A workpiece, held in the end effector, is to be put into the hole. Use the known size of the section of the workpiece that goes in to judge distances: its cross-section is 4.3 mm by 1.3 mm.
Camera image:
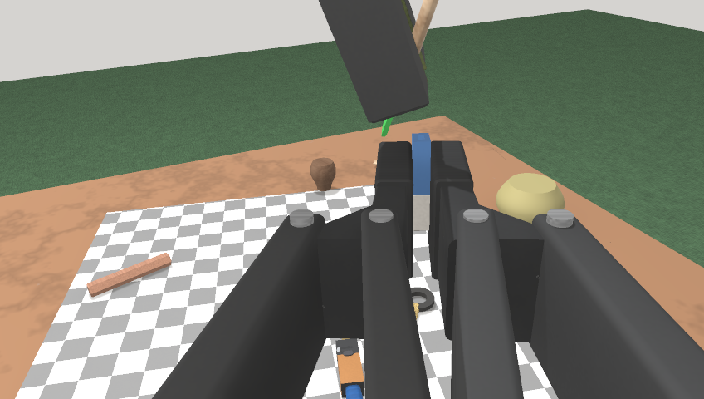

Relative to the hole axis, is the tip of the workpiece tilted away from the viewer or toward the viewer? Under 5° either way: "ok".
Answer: Away

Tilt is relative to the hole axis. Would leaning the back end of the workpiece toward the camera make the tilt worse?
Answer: Yes

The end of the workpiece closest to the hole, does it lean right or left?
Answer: It leans left.

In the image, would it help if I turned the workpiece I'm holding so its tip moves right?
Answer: Yes

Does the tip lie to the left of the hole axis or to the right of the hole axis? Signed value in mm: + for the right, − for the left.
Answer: -9.3

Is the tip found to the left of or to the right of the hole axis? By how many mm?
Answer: 9.3 mm left
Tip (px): (383, 134)
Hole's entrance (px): (421, 137)
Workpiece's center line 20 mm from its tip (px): (410, 59)
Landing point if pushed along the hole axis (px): (383, 138)
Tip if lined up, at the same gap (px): (421, 133)
